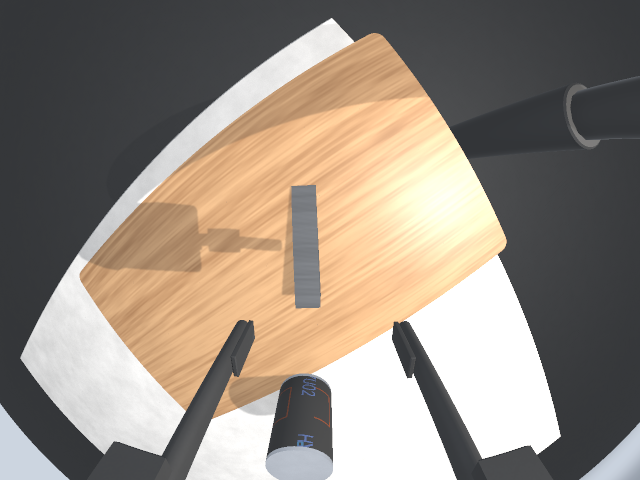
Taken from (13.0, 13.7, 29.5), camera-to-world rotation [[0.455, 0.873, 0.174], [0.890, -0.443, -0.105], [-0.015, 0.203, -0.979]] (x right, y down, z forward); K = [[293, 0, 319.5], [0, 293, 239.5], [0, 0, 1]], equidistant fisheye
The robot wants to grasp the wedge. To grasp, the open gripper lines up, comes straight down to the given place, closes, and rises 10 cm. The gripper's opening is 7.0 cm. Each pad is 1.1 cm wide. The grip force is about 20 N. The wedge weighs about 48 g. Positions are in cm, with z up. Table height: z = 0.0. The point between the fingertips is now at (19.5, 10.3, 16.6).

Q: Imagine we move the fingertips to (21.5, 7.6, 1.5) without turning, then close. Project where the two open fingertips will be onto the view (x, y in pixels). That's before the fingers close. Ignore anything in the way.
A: (274, 282) and (343, 283)

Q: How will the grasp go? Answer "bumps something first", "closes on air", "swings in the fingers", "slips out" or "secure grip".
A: secure grip

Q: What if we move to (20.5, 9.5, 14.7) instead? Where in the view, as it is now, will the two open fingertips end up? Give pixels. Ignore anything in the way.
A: (258, 332) and (379, 334)

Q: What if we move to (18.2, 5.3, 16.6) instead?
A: (170, 338) and (291, 349)

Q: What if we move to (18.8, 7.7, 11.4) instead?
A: (234, 297) and (336, 299)

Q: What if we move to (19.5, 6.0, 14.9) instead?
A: (202, 339) and (316, 346)
